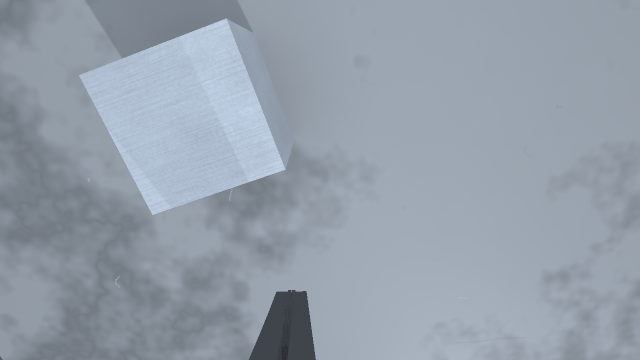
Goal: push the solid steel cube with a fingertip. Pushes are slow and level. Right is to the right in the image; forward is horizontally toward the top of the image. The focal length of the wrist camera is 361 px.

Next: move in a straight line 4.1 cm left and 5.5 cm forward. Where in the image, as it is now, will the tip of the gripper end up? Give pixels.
(163, 164)

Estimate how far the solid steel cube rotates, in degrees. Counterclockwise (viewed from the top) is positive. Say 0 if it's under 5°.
-30

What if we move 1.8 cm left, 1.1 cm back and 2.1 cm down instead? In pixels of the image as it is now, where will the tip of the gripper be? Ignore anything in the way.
(256, 298)

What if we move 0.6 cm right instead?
(307, 305)
